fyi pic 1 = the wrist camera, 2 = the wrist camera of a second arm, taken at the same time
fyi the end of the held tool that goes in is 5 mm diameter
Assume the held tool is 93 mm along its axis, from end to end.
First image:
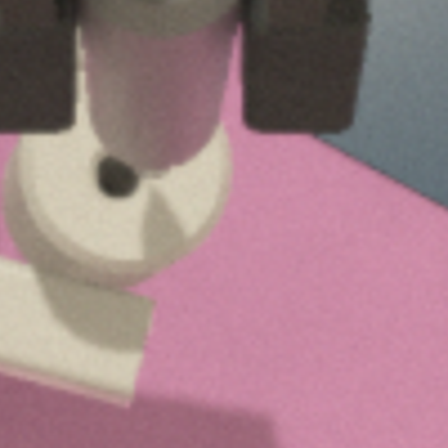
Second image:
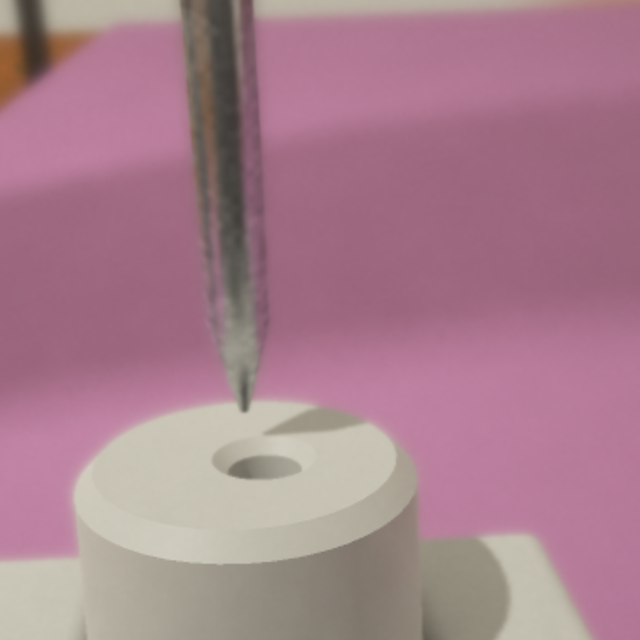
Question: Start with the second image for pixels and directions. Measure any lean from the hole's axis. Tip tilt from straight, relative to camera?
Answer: 8° away from the camera.
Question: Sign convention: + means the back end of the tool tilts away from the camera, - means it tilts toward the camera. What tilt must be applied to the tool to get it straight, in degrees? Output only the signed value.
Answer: +8
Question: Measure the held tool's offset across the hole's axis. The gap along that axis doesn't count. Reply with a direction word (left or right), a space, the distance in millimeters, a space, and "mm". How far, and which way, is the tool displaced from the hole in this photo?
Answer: left 1.2 mm
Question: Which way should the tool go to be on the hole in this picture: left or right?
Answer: right
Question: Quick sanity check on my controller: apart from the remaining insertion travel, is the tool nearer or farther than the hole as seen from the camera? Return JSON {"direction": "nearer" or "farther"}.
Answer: {"direction": "farther"}
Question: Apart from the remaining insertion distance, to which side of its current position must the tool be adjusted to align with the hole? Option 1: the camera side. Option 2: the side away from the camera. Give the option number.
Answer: 1
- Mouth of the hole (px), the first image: [119, 175]
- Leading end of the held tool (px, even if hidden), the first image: [151, 169]
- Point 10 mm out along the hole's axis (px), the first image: [131, 162]
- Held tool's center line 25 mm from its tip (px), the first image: [153, 126]
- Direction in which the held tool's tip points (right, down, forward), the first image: [0.00, 0.23, 0.97]
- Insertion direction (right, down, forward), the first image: [-0.14, 0.20, 0.97]
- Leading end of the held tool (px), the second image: [244, 410]
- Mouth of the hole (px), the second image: [263, 456]
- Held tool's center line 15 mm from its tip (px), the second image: [231, 224]
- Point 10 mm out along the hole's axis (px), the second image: [255, 325]
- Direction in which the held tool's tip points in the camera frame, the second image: [0.07, 0.95, 0.30]
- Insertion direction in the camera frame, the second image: [0.06, 0.98, 0.16]
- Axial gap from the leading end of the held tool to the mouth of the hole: 2.4 mm
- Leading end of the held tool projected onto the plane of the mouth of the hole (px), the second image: [246, 440]
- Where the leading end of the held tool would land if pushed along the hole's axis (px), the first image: [148, 172]
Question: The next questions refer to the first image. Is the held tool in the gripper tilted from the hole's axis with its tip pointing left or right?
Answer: Right
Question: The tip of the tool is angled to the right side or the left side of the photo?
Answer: It is angled to the right side.
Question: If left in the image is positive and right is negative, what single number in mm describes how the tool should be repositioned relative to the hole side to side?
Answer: +3.4 mm
